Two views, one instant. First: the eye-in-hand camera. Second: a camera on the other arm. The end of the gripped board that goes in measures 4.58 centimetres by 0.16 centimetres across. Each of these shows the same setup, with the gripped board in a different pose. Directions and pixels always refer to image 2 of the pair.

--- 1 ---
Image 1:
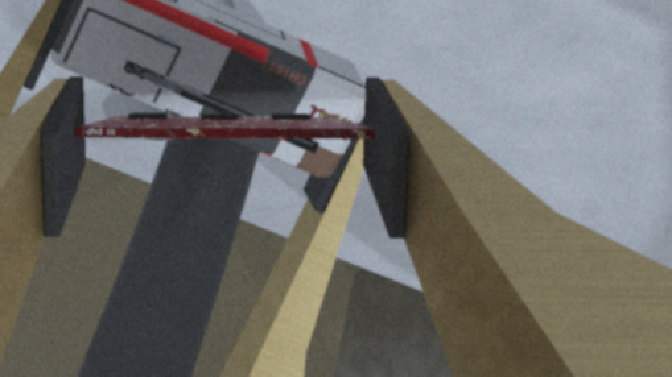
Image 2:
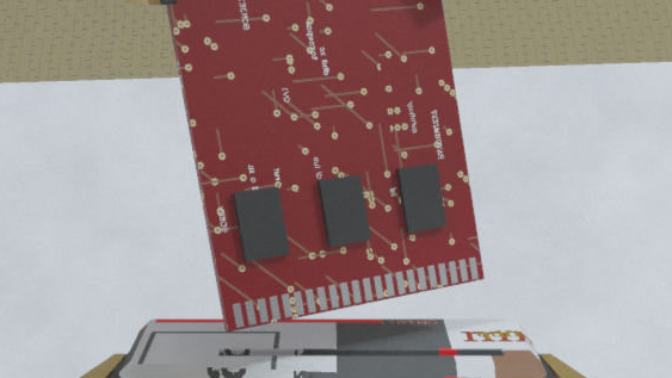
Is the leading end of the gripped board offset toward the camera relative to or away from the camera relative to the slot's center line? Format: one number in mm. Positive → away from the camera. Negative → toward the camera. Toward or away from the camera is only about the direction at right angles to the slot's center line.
0.1

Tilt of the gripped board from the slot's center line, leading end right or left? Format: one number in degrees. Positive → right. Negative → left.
10

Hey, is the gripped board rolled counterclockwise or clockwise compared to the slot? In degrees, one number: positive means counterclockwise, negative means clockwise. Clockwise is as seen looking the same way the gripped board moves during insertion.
25

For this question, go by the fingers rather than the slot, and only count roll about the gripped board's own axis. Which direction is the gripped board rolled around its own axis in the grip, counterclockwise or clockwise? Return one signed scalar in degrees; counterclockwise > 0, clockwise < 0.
0
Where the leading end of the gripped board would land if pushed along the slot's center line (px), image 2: (361, 351)
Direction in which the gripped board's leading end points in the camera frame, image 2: [0.17, 0.98, 0.10]

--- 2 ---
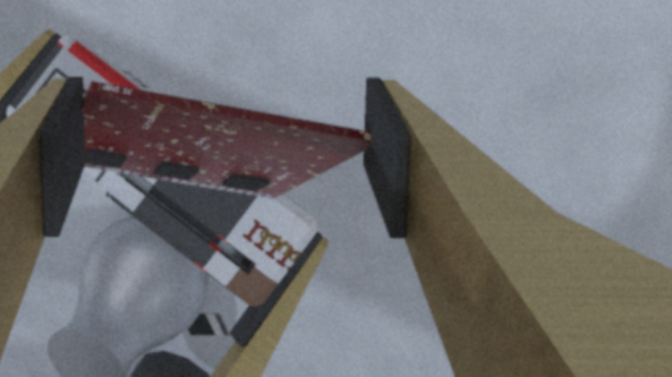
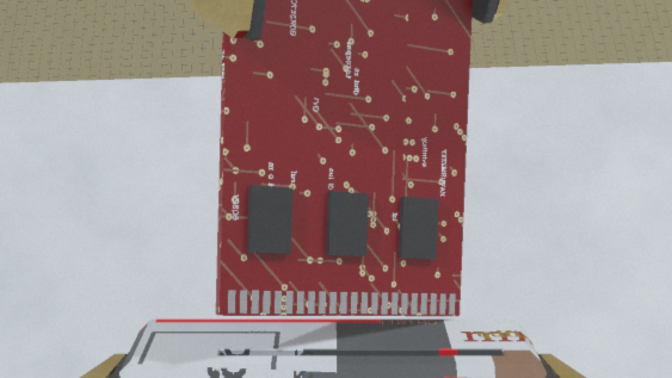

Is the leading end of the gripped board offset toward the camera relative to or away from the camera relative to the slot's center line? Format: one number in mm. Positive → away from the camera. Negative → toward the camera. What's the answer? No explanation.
5.0

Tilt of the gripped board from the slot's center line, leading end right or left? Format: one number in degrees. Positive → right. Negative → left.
-1

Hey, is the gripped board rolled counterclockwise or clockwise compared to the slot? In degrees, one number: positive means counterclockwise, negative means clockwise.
28

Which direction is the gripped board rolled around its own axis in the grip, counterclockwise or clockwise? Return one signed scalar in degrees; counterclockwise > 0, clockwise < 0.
-7
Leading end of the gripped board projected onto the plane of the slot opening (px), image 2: (345, 339)
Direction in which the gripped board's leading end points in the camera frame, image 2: [-0.03, 1.00, 0.06]
